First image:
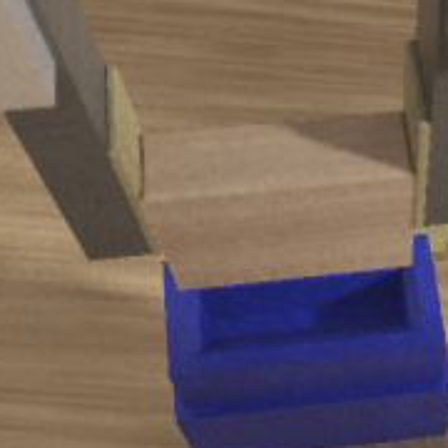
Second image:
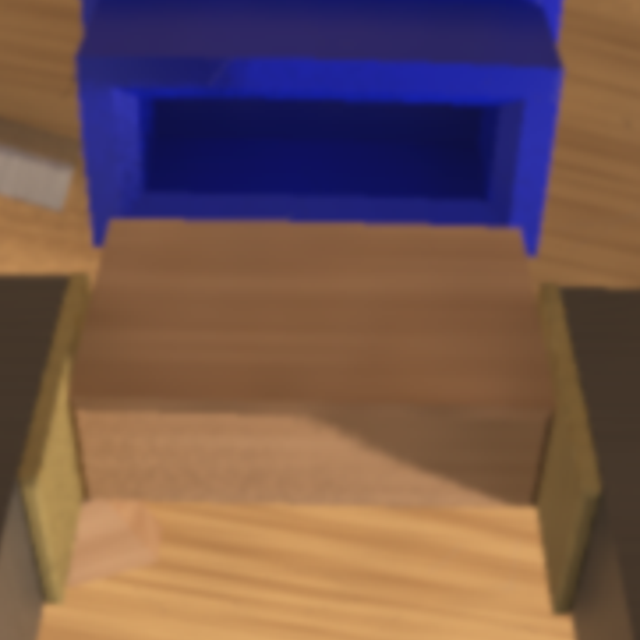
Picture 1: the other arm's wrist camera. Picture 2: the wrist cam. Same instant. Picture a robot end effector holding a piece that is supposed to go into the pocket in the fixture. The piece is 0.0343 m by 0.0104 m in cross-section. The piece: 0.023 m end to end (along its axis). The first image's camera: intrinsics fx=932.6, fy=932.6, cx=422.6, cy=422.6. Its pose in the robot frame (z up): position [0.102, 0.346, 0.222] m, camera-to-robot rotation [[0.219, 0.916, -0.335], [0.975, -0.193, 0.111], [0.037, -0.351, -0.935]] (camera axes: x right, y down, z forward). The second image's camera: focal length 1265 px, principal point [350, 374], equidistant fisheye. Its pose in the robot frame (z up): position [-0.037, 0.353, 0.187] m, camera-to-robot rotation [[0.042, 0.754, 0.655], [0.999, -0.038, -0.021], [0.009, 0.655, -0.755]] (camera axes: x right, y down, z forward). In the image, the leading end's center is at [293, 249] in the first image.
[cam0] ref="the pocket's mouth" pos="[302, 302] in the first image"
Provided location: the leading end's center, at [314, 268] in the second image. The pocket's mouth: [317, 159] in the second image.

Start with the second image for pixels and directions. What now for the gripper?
It's lined up and straight, so push it straight in.
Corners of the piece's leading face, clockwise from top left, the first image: [181, 235], [398, 213], [406, 264], [184, 287]
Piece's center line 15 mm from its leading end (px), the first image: [283, 191]
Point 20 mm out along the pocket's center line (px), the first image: [291, 238]
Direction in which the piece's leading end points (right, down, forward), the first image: [-0.04, 0.35, 0.94]
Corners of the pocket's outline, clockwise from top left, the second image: [133, 106], [502, 115], [491, 211], [140, 203]
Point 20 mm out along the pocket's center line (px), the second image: [314, 282]
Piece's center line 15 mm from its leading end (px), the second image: [312, 383]
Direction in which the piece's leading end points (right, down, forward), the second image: [-0.01, -0.65, 0.76]
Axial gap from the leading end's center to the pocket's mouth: 17 mm
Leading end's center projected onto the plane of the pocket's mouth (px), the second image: [316, 161]
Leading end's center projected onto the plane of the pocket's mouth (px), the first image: [303, 304]
